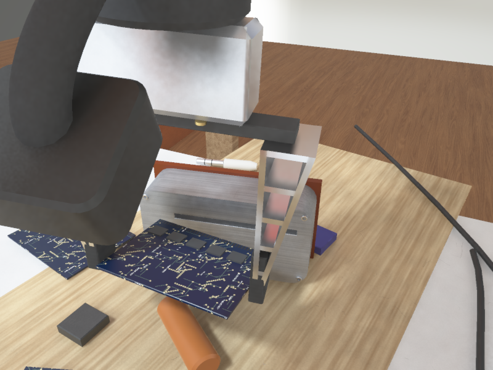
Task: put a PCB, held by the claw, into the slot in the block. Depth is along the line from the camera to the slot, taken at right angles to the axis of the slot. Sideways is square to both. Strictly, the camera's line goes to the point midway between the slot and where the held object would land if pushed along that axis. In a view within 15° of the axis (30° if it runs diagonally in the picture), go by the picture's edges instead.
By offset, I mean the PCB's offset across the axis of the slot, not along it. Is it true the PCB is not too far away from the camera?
No

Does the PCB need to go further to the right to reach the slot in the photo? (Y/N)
Y

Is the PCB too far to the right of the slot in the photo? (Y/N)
N

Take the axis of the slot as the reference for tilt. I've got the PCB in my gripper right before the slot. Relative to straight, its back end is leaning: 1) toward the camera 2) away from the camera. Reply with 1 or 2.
1

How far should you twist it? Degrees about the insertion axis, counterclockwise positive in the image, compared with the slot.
+2.8

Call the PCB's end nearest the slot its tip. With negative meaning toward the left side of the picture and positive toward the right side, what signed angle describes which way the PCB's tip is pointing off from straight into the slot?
+13.1°

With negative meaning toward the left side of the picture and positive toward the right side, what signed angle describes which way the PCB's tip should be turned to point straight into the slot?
-13.1°
